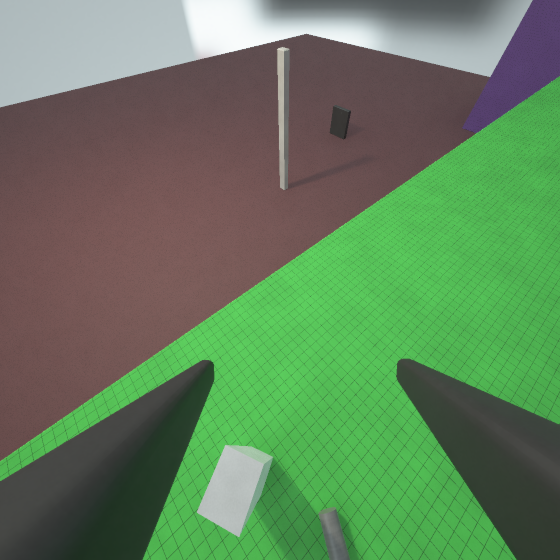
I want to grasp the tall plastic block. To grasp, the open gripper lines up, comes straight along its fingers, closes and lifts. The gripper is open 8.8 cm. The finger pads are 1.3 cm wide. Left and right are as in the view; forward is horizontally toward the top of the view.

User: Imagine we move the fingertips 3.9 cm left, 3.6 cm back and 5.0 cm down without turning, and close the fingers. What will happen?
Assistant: It's held firmly, and lifts cleanly.

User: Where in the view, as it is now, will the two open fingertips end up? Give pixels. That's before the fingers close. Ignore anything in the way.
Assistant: [158, 458] and [311, 458]
